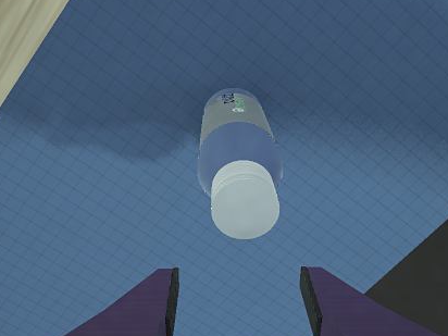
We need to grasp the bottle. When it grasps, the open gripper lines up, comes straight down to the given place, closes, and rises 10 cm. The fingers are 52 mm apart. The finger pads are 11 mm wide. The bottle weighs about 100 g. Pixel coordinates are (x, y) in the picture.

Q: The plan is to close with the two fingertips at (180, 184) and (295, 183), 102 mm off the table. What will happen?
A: It's held firmly, and lifts cleanly.
